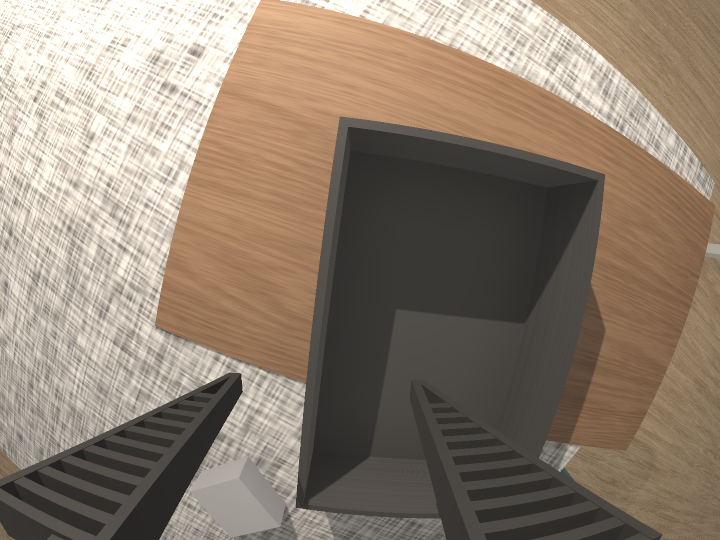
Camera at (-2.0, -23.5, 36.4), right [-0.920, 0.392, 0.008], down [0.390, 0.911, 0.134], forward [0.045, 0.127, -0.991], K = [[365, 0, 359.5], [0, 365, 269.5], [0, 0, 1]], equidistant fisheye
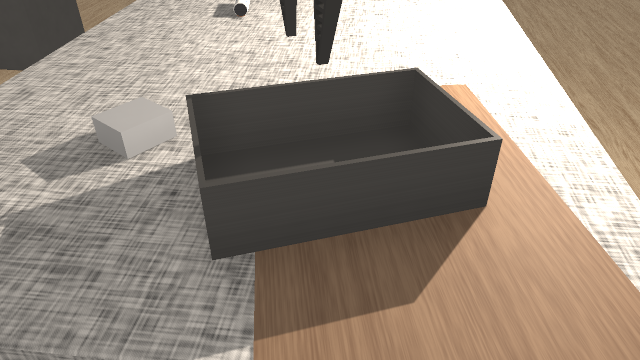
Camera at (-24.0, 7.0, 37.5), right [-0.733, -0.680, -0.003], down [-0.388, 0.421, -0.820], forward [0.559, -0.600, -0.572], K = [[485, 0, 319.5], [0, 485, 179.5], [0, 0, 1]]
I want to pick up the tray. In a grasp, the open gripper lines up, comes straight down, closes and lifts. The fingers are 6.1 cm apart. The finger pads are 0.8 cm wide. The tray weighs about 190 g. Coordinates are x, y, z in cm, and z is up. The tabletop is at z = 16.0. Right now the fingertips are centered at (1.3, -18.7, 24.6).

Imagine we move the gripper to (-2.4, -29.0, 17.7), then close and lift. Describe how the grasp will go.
The fingers miss it, and close on air.

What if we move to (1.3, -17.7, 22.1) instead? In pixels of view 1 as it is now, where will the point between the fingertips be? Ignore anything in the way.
(339, 380)

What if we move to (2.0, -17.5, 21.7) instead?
(326, 385)

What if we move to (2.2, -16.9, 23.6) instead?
(326, 419)

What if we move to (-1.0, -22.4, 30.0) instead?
(331, 298)

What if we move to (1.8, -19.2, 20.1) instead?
(318, 338)

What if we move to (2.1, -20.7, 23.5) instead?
(285, 337)

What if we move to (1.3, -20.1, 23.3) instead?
(312, 341)
